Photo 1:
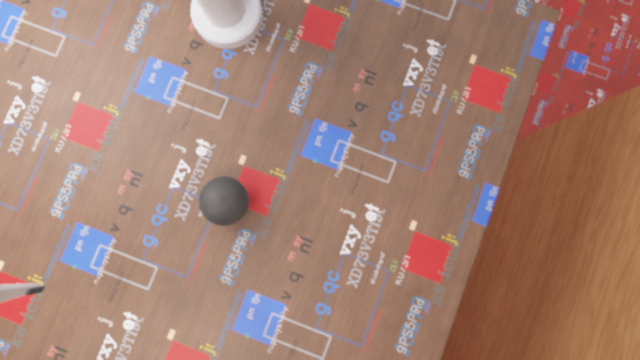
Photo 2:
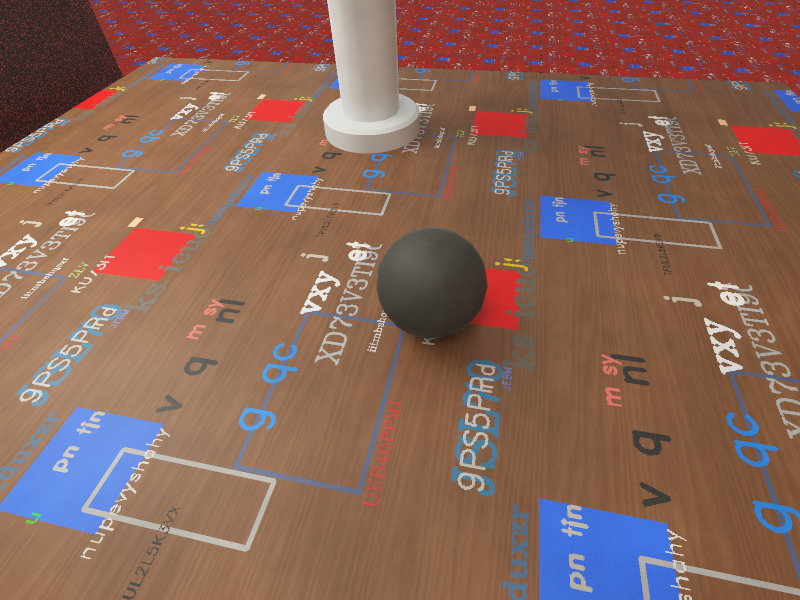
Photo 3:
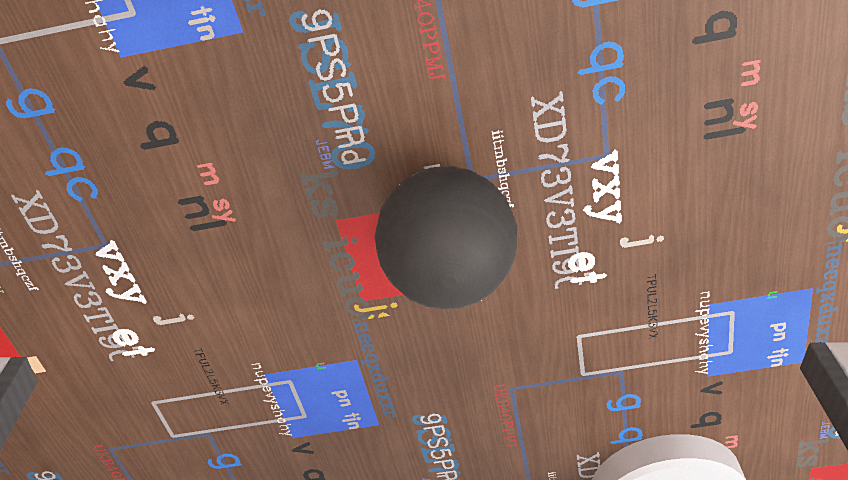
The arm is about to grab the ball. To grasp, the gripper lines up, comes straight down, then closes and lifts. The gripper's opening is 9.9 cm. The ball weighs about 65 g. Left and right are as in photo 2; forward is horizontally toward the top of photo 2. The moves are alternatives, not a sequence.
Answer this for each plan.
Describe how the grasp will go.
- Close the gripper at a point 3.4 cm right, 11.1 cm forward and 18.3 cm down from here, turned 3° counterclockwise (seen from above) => It's held firmly, and lifts cleanly.
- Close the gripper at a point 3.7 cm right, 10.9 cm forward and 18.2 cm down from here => It's held firmly, and lifts cleanly.
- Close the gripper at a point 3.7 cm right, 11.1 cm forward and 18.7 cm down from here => It's held firmly, and lifts cleanly.
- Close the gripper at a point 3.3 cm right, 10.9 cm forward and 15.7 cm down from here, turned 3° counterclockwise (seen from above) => The fingers miss it, and close on air.
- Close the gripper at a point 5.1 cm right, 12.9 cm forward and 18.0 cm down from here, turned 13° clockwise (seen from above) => It slips out as the fingers close.
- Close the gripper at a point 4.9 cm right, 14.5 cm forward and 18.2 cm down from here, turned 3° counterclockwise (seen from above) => The fingers miss it, and close on air.
